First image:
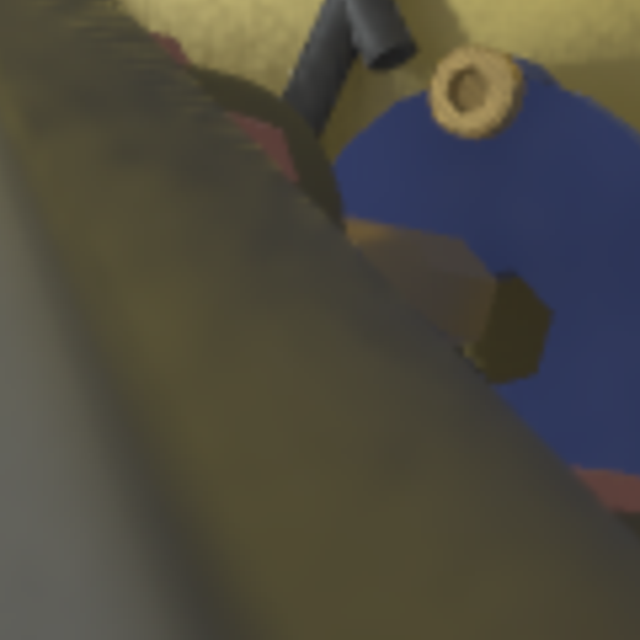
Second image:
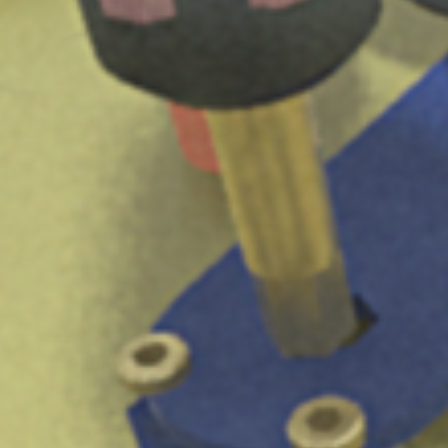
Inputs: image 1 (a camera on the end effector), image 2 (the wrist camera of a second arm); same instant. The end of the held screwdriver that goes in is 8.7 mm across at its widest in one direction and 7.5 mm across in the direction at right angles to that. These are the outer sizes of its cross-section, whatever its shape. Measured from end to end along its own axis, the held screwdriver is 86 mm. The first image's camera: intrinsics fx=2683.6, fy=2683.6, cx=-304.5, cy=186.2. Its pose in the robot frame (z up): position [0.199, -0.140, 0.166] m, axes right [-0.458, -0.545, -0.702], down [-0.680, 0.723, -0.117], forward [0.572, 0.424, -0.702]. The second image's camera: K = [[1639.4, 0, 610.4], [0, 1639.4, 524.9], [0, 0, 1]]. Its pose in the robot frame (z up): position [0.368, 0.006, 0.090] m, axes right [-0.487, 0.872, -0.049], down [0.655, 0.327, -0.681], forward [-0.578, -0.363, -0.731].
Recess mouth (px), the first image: (496, 329)
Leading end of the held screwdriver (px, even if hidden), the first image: (448, 297)
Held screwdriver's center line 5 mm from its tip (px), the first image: (412, 291)
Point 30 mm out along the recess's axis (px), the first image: (265, 291)
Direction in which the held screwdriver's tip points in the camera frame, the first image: [0.70, 0.12, 0.70]
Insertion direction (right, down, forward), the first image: [0.70, 0.12, 0.70]
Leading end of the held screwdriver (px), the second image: (312, 334)
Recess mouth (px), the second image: (332, 321)
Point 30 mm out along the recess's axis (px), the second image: (270, 44)
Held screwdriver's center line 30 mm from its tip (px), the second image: (245, 53)
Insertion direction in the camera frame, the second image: [0.05, 0.68, 0.73]
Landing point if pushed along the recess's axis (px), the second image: (315, 345)
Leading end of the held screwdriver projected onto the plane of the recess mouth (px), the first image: (457, 298)

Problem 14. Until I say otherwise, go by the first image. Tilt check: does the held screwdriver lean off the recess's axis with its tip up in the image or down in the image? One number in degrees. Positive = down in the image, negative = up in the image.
0

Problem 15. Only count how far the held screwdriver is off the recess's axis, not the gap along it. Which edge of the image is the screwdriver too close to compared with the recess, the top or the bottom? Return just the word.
top

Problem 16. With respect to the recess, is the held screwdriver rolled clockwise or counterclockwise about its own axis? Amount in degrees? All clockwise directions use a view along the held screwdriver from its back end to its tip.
Clockwise, 1 degree

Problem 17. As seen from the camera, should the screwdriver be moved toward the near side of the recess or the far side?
near

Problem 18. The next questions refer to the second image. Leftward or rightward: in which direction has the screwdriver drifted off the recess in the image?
Leftward
